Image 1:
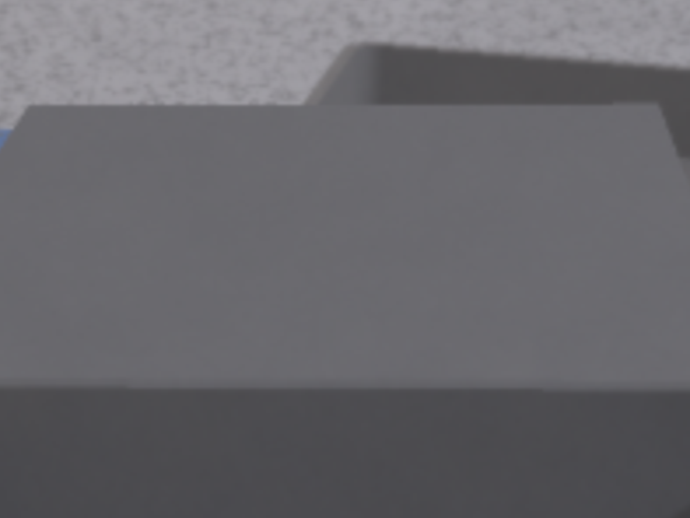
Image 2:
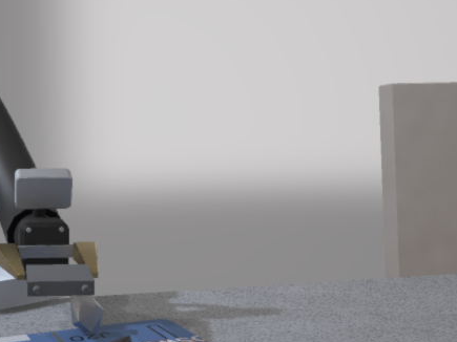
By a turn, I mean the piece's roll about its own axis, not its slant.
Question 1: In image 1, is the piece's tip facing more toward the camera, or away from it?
away
